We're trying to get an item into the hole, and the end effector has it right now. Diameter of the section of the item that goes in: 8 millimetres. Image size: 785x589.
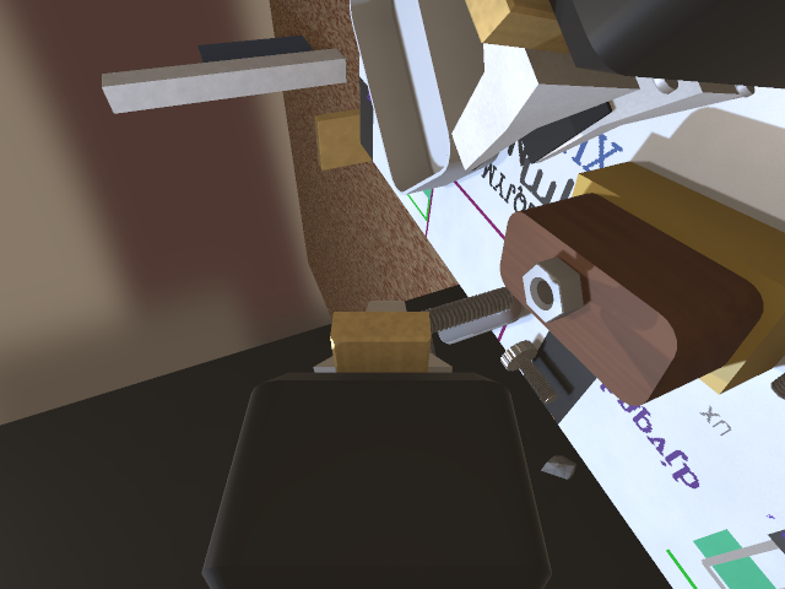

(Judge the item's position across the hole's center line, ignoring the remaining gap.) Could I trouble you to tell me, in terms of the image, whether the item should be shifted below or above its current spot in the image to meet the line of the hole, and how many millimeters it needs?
Below, 2.3 mm

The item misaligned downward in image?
No

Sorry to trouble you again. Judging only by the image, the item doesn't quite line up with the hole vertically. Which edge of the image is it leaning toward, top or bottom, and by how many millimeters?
Top, 2.3 mm

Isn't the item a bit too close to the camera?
Yes

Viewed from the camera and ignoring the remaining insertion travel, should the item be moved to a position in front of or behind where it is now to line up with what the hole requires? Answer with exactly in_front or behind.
behind
